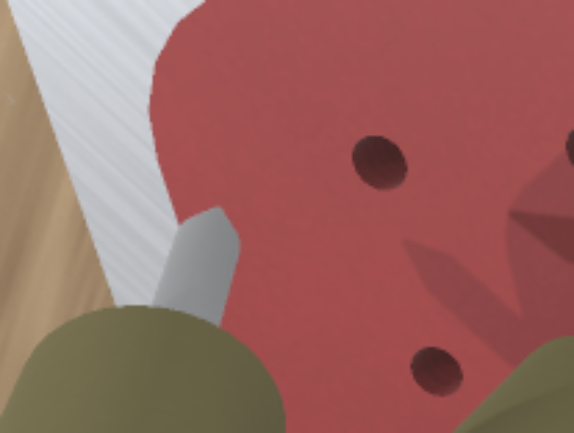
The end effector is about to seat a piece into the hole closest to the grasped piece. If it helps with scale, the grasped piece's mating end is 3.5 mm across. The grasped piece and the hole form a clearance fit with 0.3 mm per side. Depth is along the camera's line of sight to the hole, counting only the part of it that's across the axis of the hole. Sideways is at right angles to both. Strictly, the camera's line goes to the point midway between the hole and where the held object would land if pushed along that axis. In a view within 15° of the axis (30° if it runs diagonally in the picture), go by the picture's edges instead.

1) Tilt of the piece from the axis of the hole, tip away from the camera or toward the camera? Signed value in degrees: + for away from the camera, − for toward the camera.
17
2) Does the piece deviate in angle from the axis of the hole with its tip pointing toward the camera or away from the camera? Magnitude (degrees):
17° away
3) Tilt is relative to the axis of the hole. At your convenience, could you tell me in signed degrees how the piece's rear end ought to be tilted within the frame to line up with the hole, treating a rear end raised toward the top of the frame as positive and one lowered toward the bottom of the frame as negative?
+14°
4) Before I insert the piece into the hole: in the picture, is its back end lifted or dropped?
Dropped
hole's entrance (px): (379, 163)
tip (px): (217, 210)
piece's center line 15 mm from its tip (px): (187, 309)
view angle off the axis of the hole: 30°
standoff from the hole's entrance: 20 mm
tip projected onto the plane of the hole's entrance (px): (360, 127)
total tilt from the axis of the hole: 22°
